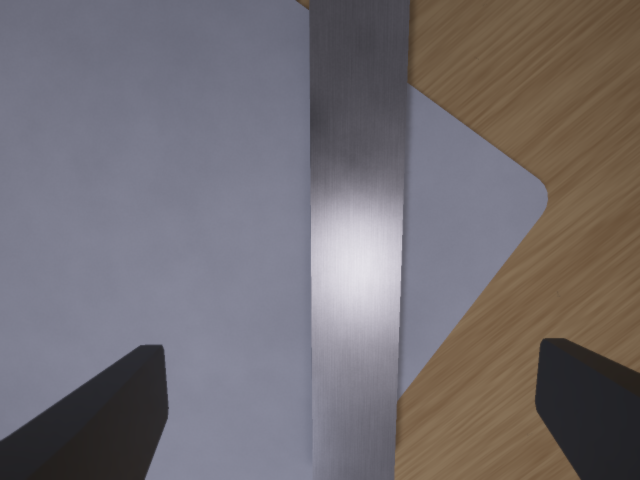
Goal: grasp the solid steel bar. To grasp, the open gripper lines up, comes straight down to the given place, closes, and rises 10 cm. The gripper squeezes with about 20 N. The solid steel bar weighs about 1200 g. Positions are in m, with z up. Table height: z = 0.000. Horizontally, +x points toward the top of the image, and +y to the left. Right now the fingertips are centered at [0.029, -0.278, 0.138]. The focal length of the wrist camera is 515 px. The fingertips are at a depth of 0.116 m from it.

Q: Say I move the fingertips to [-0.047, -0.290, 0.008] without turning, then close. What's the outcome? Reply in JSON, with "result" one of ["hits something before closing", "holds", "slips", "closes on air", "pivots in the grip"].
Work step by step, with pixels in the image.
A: Open fingertips: [268, 394] and [434, 391]
Their height above the table: 0.008 m
Way in: clear.
The fingers overlap it by 0.008 m from their tips.
Width at the pads: 0.041 m
Once gripped, the pads press on it head-on.
Weight: about 1200 g
Center of mass: [354, 262], 0.068 m horizontally from the middle of where it's gripped
That's more twist than the pads can resist.
Answer: {"result": "pivots in the grip"}

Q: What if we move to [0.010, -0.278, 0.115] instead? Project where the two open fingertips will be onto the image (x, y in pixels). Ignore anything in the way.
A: [193, 405] and [494, 399]

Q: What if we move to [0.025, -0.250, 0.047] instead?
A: [157, 278] and [368, 276]
